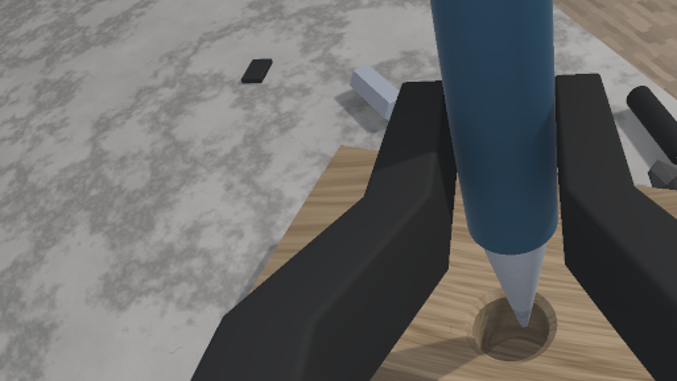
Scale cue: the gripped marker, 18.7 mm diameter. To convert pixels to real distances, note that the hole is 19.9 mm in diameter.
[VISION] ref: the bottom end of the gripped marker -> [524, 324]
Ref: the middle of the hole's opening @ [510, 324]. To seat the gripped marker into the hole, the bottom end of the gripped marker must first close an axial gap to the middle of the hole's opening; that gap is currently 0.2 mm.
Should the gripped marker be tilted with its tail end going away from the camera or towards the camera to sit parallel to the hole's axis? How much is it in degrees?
0°

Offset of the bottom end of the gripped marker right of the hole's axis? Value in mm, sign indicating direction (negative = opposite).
3.5

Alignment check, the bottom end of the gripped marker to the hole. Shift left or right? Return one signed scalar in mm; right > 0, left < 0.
-3.5

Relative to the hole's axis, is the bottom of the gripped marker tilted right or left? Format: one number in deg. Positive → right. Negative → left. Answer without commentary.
0

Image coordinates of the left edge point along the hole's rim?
[471, 328]

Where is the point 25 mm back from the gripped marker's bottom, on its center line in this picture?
[517, 268]

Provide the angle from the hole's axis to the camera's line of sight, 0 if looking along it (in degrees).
31

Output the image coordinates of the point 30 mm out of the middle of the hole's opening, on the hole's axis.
[500, 255]

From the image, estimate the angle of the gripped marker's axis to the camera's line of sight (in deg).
31

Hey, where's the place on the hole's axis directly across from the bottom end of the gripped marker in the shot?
[510, 323]

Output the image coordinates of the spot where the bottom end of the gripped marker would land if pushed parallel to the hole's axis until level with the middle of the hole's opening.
[524, 324]

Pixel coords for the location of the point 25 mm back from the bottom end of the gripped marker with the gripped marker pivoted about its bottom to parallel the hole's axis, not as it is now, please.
[518, 268]
